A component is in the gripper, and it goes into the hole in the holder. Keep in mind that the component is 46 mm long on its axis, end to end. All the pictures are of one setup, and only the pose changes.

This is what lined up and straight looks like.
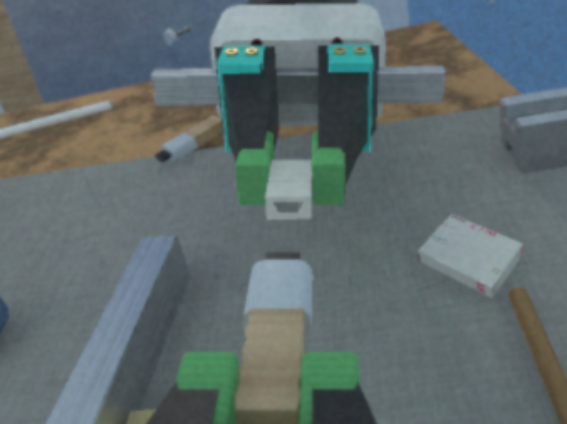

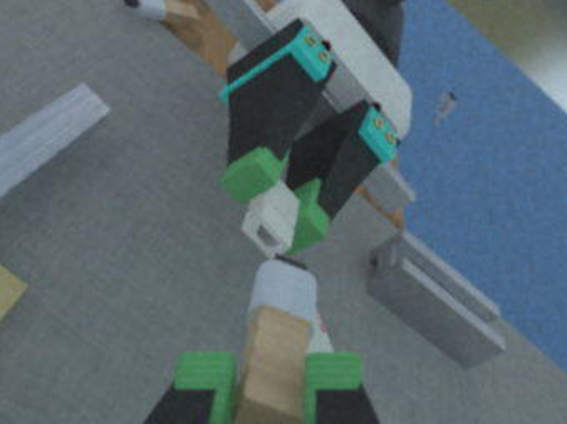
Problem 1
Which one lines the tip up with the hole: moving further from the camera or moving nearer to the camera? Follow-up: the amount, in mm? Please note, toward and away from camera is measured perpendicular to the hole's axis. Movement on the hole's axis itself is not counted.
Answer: further, 7 mm
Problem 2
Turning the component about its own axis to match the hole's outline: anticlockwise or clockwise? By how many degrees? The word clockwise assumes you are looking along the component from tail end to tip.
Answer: clockwise, 29°
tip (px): x=288, y=263
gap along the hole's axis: 16 mm
